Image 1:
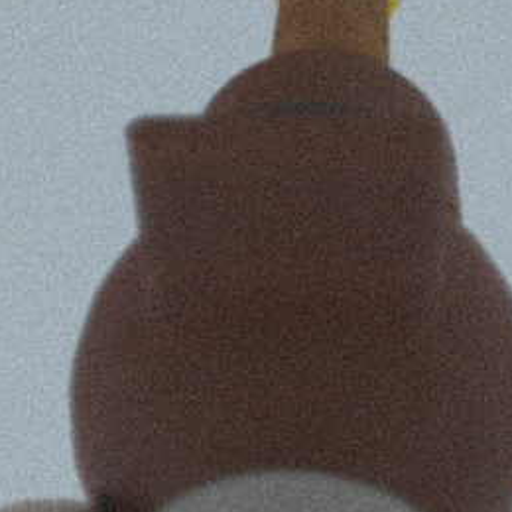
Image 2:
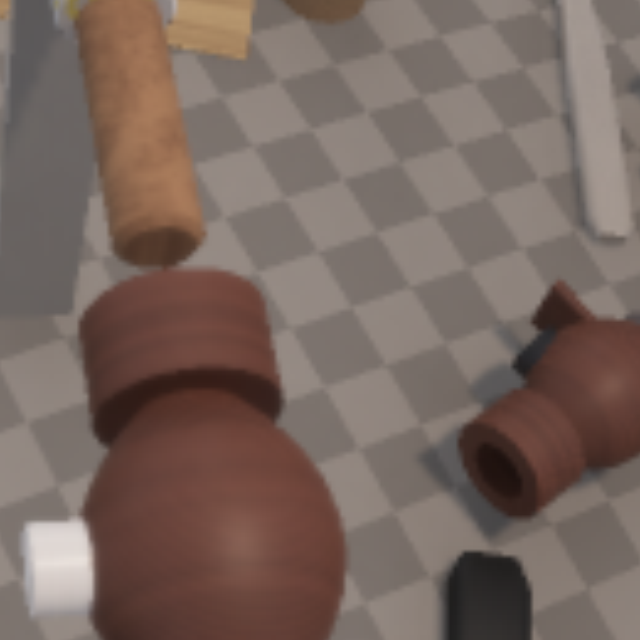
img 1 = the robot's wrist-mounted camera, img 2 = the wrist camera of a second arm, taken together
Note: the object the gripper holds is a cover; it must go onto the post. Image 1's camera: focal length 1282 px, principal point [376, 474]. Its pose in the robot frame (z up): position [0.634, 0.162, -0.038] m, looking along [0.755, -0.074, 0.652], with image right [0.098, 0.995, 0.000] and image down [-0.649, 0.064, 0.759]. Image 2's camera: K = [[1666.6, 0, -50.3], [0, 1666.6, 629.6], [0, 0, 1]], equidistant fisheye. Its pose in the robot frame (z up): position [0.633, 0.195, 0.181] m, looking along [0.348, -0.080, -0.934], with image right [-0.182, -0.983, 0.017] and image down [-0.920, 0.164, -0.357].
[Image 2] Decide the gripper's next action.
It's lined up and straight, so guide it straight on.
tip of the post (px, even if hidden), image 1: [326, 125]
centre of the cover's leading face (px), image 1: [322, 178]
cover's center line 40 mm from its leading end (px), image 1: [301, 496]
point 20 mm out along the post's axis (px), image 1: [318, 240]
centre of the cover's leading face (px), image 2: [171, 317]
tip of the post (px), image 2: [159, 248]
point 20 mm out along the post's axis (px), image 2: [184, 391]
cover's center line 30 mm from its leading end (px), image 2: [209, 547]
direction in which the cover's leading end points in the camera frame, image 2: [-0.08, -0.93, 0.35]
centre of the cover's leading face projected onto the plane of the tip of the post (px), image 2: [159, 248]
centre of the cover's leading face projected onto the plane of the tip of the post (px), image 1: [326, 125]
